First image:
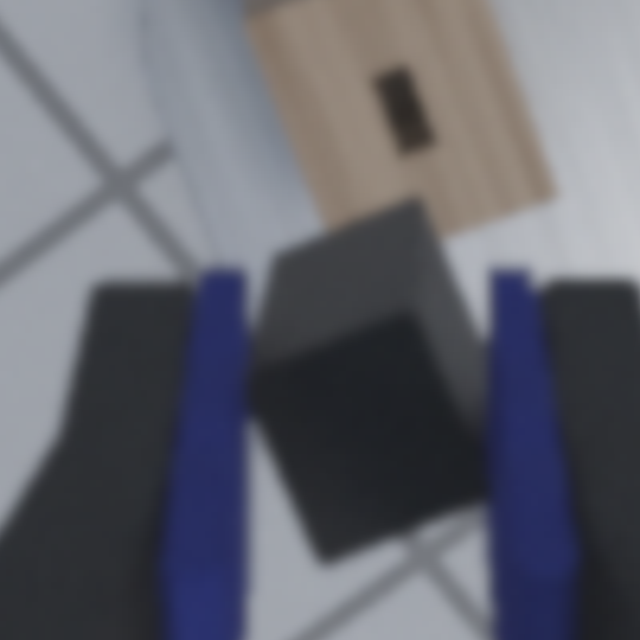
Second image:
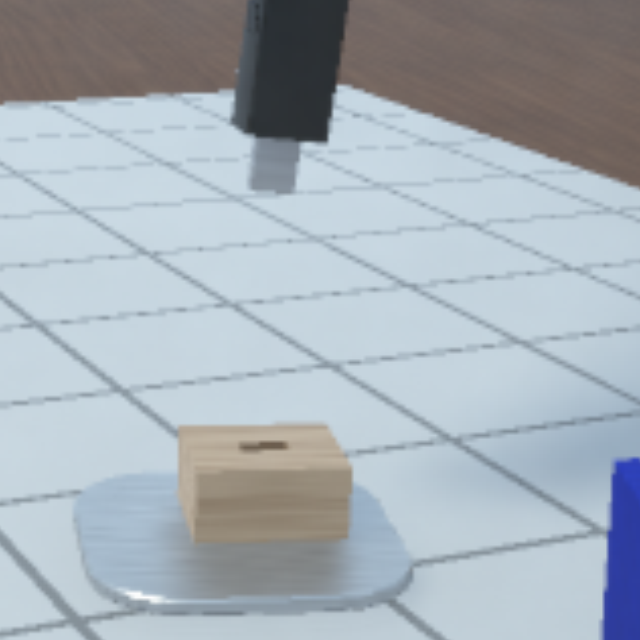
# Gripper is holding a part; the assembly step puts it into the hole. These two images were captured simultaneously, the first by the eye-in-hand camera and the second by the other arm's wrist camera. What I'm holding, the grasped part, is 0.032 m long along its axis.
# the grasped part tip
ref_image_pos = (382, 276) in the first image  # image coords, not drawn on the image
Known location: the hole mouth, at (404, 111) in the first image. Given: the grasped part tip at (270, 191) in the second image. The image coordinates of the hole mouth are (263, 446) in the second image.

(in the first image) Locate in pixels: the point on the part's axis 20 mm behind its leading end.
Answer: (373, 369)
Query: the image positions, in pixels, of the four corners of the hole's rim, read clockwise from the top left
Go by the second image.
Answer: (237, 443), (285, 441), (289, 449), (241, 451)
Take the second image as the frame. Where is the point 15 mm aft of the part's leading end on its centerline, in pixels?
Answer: (288, 65)
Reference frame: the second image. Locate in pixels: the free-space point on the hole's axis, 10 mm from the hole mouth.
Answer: (267, 368)
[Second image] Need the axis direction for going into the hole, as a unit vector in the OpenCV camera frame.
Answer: [-0.03, 0.95, 0.31]
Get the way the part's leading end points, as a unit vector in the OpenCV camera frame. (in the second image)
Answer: [-0.13, 0.96, 0.26]
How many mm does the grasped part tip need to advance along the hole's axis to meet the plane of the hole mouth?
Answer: 31.1 mm
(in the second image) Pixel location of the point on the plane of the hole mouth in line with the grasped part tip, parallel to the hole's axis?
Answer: (259, 437)
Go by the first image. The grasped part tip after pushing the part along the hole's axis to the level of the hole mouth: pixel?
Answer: (360, 126)
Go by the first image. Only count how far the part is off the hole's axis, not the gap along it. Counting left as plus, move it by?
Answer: -3.0 mm
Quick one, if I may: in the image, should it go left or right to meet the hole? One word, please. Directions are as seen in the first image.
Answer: right
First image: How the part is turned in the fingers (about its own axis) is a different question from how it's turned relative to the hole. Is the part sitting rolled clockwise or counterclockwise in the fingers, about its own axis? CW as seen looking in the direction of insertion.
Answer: counterclockwise
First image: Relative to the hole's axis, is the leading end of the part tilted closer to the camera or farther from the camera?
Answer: farther
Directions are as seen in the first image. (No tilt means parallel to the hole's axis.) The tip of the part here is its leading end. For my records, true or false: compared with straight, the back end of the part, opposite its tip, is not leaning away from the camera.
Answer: True
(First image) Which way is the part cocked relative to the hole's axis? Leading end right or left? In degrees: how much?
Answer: 3° right
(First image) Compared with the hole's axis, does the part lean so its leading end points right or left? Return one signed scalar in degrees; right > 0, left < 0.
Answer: +3
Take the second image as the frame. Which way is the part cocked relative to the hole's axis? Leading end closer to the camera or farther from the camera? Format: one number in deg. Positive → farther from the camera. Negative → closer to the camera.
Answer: -3
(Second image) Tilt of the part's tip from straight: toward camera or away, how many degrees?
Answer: Toward, 3°
